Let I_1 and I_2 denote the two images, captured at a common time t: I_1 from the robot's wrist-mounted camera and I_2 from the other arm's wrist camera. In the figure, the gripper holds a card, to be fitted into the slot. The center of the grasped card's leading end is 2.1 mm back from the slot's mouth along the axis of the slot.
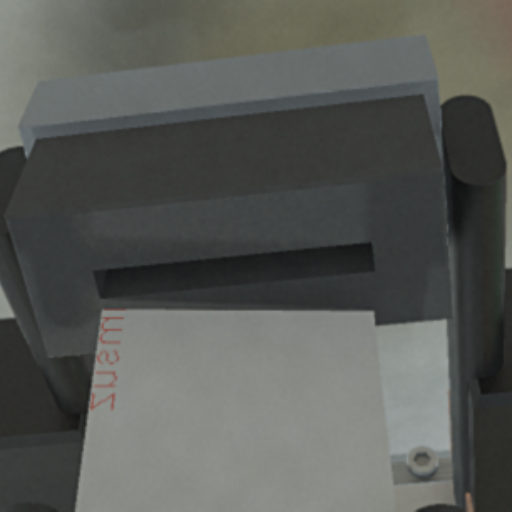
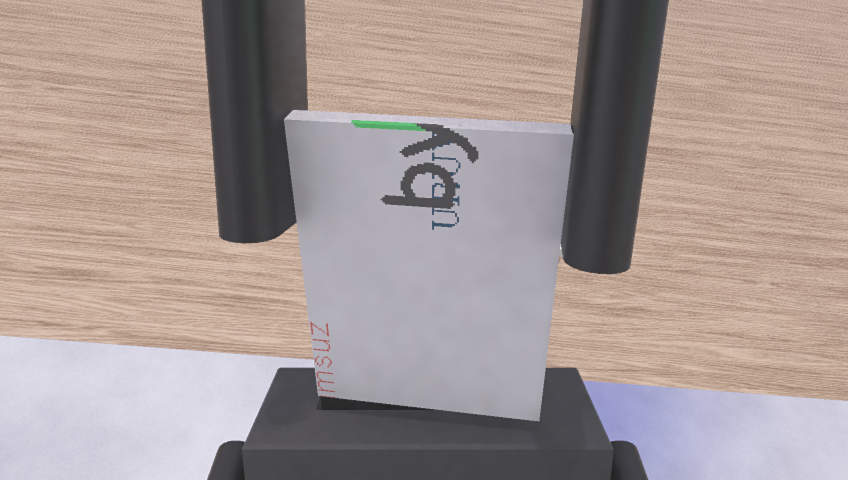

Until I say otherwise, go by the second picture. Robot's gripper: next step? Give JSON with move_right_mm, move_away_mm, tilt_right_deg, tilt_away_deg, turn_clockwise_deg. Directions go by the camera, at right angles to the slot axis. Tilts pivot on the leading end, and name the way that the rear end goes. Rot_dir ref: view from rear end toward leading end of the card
{"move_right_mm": 0.0, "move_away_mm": 3.4, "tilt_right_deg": 0, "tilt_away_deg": 12, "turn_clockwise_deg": -9}
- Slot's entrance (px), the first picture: (233, 271)
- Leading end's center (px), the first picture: (237, 316)
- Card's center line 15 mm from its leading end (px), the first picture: (236, 469)
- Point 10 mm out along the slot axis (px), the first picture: (228, 346)
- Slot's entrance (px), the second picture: (427, 401)
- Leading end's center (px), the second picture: (427, 402)
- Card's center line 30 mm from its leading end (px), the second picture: (426, 142)
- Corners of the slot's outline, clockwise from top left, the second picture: (320, 394), (534, 394), (539, 409), (316, 409)
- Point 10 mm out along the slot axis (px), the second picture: (427, 322)
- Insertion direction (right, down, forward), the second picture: [0.00, 0.95, 0.31]
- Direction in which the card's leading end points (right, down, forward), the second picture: [0.00, 0.86, 0.50]
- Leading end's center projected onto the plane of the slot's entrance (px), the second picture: (427, 419)
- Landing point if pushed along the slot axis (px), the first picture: (238, 301)
